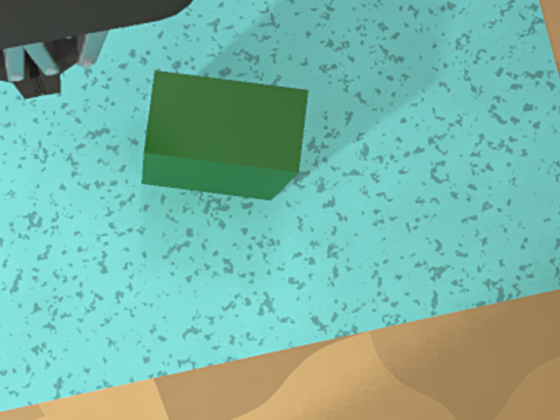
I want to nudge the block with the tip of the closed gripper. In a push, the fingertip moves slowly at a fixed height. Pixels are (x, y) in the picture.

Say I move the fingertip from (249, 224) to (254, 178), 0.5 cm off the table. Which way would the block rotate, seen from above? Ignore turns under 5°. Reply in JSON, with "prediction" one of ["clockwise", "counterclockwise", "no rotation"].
{"prediction": "counterclockwise"}
